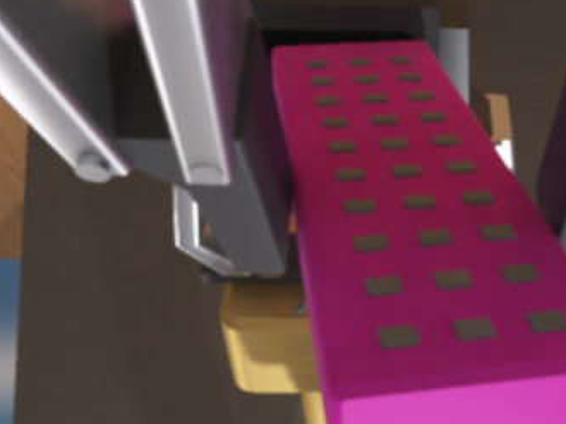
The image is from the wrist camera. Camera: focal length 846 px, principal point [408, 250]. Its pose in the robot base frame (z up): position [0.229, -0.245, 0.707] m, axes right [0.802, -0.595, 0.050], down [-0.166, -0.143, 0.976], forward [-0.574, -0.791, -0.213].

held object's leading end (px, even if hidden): [350, 67]
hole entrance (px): [331, 62]
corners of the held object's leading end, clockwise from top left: [276, 50], [421, 44], [420, 84], [279, 91]
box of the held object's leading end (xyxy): [276, 44, 421, 91]
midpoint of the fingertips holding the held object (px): [413, 225]
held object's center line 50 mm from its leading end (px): [381, 146]
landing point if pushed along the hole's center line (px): [351, 62]
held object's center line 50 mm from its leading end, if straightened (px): [335, 151]
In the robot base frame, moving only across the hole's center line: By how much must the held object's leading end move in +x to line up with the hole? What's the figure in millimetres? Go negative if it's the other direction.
-4.2
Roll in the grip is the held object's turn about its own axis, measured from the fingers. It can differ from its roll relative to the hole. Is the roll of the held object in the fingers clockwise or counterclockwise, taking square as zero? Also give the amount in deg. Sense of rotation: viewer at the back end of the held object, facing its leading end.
counterclockwise, 0.1°
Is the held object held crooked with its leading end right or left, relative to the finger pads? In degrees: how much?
left, 11.9°
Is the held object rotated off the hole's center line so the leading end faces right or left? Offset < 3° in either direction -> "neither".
left
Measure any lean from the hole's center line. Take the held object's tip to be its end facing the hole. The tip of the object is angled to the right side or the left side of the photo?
It is angled to the left side.
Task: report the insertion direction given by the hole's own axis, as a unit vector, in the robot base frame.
[-0.39, -0.60, -0.70]
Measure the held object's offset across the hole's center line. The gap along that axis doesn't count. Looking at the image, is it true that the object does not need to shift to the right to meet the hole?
Yes
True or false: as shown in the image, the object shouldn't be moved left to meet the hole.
False
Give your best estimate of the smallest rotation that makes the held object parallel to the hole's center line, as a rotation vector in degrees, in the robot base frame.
[-4, -7, 8]
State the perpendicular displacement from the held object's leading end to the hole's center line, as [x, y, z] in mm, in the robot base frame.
[-4.2, 3.2, -0.4]
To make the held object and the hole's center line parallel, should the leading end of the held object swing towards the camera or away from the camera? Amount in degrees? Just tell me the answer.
towards, 3.5°
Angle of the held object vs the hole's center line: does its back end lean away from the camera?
no
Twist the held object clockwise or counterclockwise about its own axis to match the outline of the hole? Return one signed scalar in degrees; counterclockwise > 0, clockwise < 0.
+0.5
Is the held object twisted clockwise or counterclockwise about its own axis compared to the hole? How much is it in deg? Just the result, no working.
clockwise, 0.5°
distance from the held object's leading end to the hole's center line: 5.3 mm
